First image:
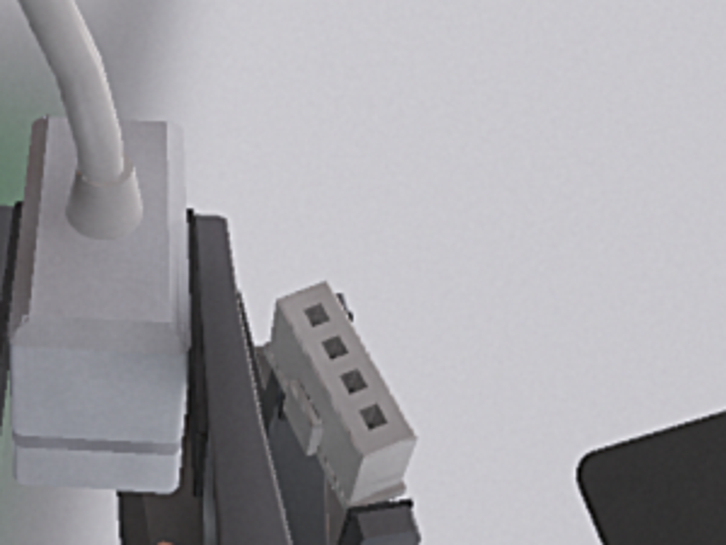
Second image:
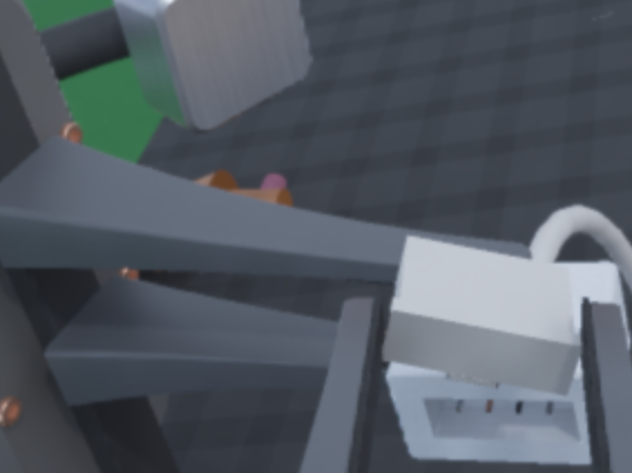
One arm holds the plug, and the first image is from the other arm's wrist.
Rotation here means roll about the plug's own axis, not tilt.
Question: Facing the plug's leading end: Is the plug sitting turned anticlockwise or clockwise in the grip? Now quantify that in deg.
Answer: 13 degrees anticlockwise
